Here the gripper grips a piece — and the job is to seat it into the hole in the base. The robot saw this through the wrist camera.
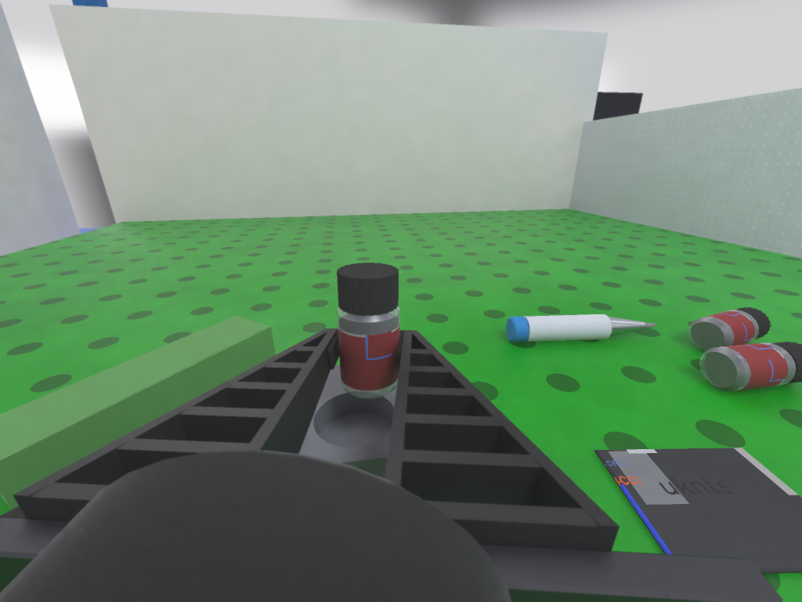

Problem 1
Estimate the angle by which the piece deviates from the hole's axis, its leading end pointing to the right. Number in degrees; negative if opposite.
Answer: -1
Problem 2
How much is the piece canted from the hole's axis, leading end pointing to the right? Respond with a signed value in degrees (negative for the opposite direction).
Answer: -1
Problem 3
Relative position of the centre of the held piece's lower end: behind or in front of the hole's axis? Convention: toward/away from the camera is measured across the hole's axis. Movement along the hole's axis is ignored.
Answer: behind
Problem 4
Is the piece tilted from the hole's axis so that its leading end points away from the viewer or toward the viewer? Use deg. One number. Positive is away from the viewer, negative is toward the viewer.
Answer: -2
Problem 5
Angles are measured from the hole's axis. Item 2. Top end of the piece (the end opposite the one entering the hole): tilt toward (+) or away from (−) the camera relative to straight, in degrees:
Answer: -2°
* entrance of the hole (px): (355, 416)
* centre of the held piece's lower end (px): (370, 384)
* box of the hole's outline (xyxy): [313, 391, 395, 447]
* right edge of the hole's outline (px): (395, 412)
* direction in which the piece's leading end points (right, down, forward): [-0.01, 0.94, 0.35]
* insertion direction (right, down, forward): [0.01, 0.93, 0.37]
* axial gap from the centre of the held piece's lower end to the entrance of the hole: 12.0 mm
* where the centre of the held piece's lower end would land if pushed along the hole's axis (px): (371, 411)
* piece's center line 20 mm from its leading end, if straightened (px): (367, 336)
